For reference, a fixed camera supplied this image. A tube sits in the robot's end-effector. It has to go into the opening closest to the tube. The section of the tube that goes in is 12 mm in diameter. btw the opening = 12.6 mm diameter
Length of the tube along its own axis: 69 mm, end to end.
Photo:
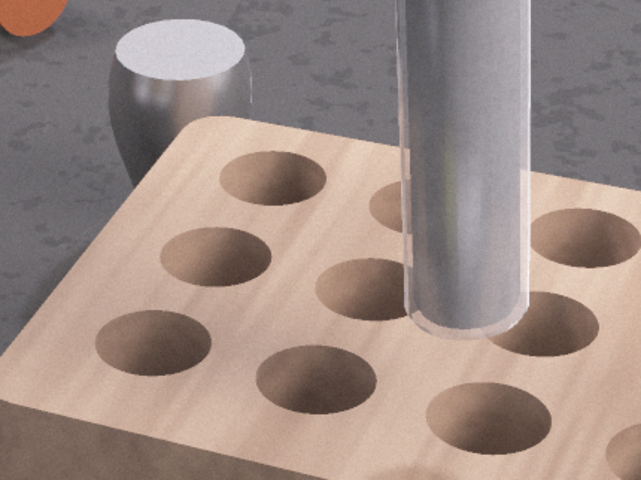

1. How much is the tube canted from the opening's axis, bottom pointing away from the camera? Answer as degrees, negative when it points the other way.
-1
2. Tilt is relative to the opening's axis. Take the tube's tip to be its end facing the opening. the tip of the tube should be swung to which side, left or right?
left
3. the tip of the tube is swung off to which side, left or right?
right
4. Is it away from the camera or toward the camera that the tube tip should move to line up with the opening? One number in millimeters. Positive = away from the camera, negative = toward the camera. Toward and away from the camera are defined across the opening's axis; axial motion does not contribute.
-0.5
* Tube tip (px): (466, 310)
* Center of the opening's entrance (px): (488, 417)
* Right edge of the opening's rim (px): (551, 423)
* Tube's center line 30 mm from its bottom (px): (463, 34)
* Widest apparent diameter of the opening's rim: 126 px
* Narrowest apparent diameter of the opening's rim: 72 px
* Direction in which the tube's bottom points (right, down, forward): [0.15, 0.79, 0.60]
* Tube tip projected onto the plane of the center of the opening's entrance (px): (456, 412)
